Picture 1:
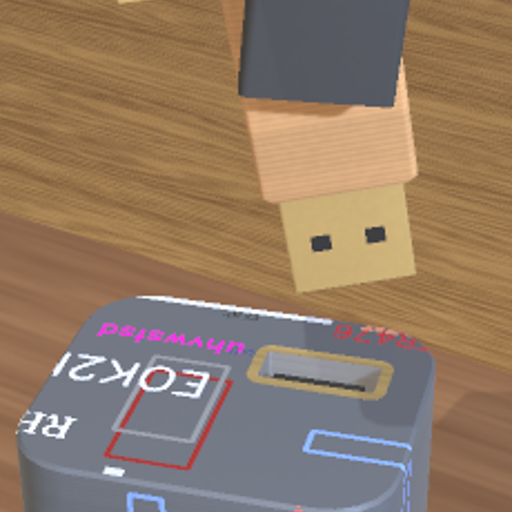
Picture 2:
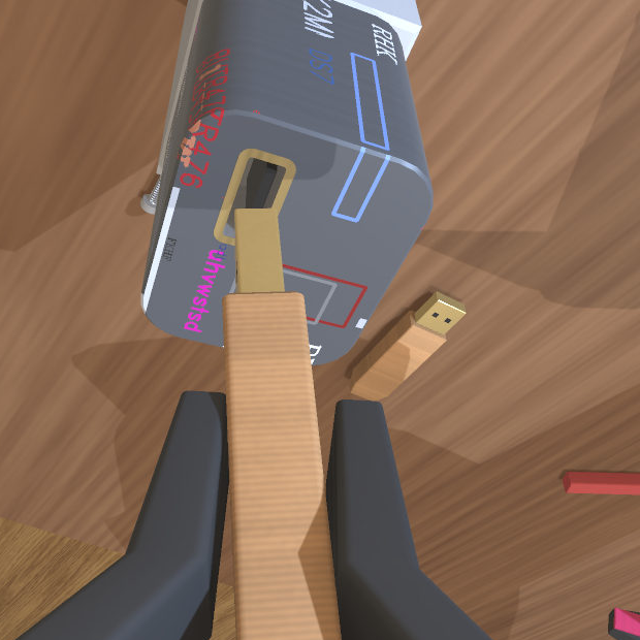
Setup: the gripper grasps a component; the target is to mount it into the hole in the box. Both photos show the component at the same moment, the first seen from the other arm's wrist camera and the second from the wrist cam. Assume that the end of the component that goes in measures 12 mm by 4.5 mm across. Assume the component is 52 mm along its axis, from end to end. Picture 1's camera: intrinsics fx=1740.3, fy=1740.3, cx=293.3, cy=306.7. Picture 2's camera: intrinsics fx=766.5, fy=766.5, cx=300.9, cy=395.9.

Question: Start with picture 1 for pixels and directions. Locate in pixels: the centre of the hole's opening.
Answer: (320, 372)
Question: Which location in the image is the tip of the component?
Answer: (354, 272)
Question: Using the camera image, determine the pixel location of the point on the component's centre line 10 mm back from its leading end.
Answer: (340, 189)
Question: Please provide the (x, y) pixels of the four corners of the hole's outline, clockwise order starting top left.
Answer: (268, 351), (383, 368), (373, 393), (256, 376)
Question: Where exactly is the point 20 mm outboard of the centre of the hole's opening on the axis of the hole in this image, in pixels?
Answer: (323, 202)
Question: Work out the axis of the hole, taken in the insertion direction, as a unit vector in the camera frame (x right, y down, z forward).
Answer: [-0.01, 0.84, 0.54]
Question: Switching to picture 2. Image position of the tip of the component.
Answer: (255, 245)
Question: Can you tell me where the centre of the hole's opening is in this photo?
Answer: (253, 202)
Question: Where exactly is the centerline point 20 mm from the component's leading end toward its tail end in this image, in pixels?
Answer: (266, 400)
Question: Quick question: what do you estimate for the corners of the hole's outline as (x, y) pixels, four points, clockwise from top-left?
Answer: (249, 156), (287, 167), (257, 244), (221, 234)
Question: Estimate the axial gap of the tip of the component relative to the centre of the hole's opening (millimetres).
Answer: 12.2
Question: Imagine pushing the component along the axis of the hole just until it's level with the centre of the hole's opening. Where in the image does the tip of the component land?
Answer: (257, 180)
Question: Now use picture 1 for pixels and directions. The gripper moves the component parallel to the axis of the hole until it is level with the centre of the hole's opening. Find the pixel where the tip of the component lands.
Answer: (351, 374)
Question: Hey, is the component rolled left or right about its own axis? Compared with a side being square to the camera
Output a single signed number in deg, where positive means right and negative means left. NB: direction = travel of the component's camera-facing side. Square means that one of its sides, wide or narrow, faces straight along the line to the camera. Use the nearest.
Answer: -1
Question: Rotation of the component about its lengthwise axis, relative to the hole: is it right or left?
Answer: Right
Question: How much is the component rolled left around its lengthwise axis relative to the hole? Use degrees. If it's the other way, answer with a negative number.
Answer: -16
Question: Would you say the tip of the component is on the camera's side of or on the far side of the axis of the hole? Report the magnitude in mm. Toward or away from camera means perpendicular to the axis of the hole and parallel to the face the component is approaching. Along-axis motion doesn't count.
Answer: 0.2 mm to the camera's side
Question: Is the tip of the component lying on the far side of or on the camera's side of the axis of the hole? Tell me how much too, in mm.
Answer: 0.2 mm to the camera's side
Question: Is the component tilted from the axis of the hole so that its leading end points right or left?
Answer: Right
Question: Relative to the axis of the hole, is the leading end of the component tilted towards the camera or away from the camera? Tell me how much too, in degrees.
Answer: 5° away
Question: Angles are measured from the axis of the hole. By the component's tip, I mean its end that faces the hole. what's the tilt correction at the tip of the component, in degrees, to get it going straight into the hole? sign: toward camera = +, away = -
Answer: +5°
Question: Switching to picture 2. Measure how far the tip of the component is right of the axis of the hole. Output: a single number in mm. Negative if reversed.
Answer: 0.4
